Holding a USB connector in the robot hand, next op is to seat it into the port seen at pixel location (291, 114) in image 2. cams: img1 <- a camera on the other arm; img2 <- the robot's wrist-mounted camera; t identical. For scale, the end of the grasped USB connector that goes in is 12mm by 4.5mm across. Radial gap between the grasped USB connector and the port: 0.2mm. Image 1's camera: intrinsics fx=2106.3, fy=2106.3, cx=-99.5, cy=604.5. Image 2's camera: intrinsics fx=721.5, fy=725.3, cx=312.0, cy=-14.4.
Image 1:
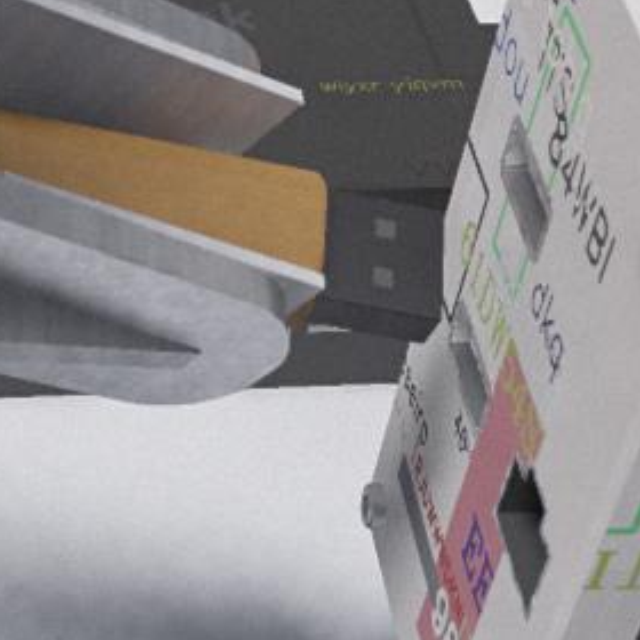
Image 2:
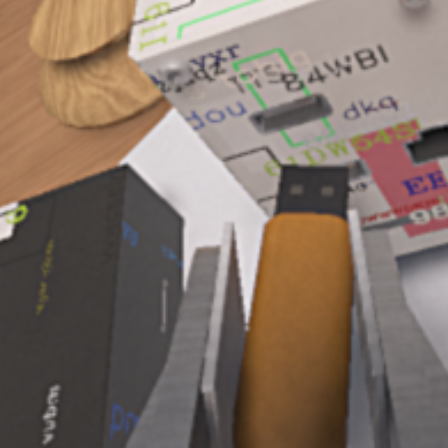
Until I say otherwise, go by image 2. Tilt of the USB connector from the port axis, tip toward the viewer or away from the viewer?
Away

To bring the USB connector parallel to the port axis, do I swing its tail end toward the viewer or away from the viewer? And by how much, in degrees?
6.1° away

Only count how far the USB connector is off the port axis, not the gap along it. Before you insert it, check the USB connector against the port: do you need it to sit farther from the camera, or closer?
Closer

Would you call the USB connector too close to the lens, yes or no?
No

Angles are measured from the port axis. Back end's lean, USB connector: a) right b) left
b

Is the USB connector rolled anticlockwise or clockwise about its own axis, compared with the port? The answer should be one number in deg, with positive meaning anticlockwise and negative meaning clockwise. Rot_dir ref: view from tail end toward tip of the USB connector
-18.3

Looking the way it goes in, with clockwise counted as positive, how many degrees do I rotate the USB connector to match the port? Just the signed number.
-18.3
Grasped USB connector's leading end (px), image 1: x=435, y=278
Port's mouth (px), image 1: x=525, y=188
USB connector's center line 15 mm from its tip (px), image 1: x=277, y=246
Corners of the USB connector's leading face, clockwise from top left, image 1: x=446, y=210, x=443, y=321, x=424, y=346, x=427, y=236
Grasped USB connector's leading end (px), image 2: x=315, y=172
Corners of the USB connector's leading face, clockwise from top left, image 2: x=281, y=163, x=348, y=165, x=349, y=181, x=283, y=179
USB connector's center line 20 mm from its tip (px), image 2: x=305, y=275
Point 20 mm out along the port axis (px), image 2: x=297, y=218
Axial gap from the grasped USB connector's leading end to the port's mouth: 5.9 mm
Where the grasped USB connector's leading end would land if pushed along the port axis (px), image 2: x=313, y=144
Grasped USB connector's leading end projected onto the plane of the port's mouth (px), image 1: x=498, y=278

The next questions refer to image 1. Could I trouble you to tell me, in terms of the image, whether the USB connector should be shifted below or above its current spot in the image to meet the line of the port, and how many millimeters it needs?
Above, 8.0 mm

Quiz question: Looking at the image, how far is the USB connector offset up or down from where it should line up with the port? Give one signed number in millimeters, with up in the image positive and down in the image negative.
-8.0 mm

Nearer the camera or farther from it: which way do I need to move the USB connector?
Nearer the camera.

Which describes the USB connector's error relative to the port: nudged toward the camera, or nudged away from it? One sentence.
It's nudged away from the camera.
